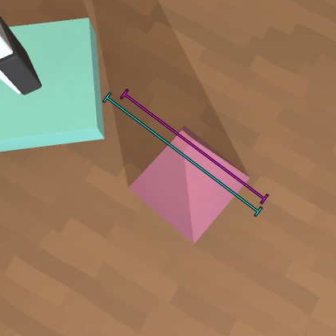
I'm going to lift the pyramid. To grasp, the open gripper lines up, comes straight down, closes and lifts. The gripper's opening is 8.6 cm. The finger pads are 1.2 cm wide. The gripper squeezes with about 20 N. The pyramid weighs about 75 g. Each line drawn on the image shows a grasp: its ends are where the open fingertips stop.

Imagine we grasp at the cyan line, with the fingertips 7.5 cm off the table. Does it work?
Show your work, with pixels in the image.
Open fingertips: [106, 97] and [258, 211]
Way in: clear.
The fingers overlap it by 0.7 cm from their tips.
Width at the pads: 1.0 cm
Once gripped, the pads press on it about 15° from head-on.
Weight: about 75 g
Center of mass: [187, 173], 0.2 cm horizontally from the middle of where it's gripped
The pads can hold that.
Answer: Yes.
